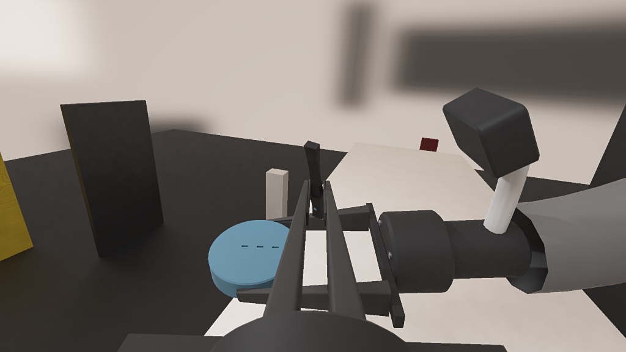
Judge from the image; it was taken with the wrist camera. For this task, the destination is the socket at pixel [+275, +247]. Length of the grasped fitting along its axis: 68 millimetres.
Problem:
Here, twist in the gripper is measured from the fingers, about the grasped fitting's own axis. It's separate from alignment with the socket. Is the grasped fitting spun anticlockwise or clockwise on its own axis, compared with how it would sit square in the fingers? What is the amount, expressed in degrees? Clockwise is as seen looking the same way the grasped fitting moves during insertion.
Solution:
Hard to tell from this view: probably between 41° clockwise and 10° anticlockwise. A closer look or another angle would help.
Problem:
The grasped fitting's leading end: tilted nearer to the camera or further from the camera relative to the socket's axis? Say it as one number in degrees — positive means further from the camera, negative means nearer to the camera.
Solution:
+17
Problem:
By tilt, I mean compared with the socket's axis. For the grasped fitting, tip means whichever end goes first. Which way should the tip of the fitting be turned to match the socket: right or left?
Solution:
Left
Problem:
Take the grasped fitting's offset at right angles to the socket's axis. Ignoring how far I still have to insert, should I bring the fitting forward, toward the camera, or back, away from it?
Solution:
I should bring it back.
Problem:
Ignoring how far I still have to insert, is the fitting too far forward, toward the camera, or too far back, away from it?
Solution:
It's too far forward.
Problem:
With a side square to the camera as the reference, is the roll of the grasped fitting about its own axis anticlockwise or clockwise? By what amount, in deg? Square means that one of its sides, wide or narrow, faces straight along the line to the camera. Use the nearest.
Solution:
Unclear from this view: probably between 65° clockwise and 14° clockwise. I'd look again from closer, or from another side.
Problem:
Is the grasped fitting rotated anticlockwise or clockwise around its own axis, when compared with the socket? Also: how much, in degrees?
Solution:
Hard to tell from this view: probably between 48° clockwise and 3° anticlockwise. A closer look or another angle would help.
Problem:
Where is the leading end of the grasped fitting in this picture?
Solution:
(319, 218)
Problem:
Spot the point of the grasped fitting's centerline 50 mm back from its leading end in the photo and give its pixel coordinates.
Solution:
(314, 169)
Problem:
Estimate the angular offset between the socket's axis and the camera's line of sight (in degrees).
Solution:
46°
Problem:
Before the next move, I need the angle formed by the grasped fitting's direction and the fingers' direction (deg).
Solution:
72°
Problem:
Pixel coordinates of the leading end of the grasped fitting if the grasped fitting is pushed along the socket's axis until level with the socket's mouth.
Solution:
(318, 248)
